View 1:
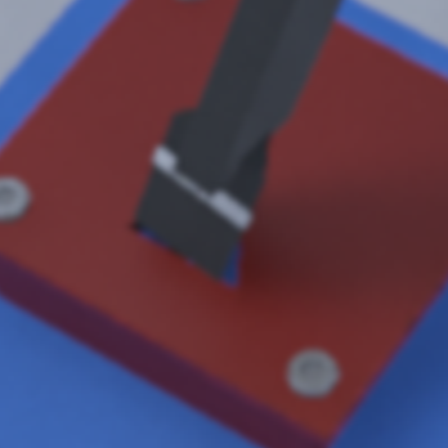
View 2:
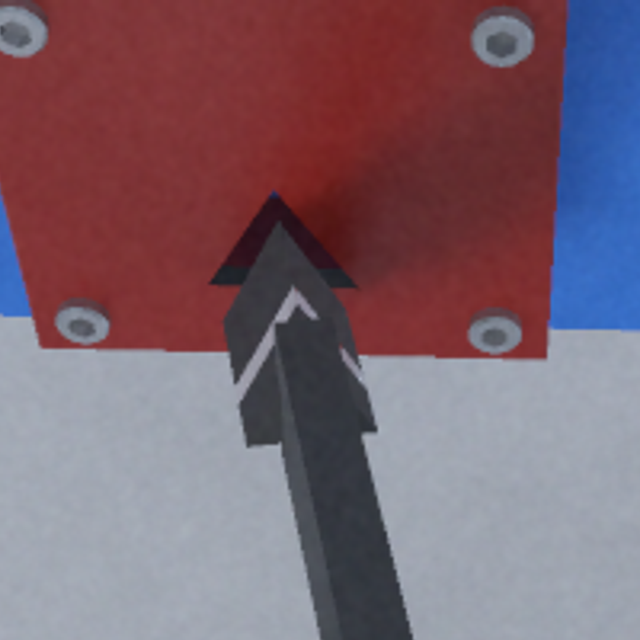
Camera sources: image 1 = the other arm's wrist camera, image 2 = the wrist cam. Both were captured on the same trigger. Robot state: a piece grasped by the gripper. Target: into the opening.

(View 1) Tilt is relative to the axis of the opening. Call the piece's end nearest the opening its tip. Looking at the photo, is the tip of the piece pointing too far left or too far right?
It's pointing too far left.

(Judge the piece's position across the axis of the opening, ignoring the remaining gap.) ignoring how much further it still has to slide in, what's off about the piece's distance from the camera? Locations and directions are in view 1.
it's too close

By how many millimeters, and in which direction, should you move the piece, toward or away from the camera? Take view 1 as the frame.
1 mm away from the camera

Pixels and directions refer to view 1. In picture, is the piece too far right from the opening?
No
